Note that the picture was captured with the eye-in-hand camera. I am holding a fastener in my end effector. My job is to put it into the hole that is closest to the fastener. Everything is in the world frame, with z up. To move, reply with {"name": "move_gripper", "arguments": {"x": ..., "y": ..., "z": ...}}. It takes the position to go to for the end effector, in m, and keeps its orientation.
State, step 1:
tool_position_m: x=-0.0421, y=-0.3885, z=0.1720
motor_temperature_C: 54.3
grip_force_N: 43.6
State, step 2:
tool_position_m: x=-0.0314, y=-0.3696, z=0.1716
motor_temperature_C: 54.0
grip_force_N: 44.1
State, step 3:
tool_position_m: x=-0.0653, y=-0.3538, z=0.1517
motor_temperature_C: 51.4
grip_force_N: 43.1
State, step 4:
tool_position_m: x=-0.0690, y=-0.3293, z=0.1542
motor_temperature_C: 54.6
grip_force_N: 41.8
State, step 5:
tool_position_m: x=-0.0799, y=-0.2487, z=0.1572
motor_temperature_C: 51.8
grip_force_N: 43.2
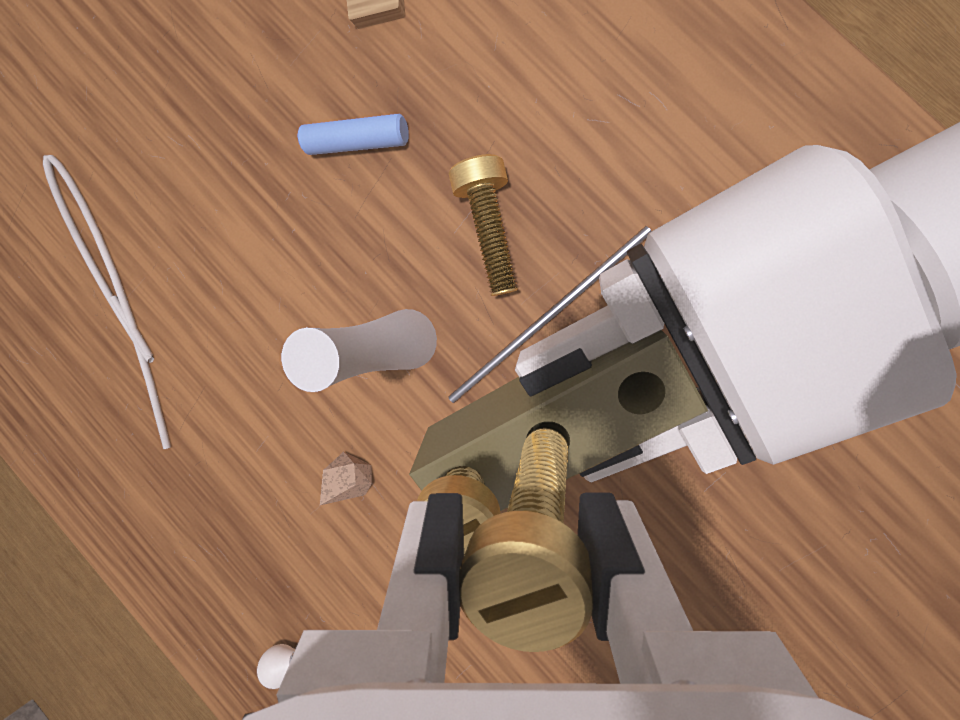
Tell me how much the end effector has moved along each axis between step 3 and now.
x=-0.0146, y=0.1051, z=0.0055
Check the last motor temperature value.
51.8 C
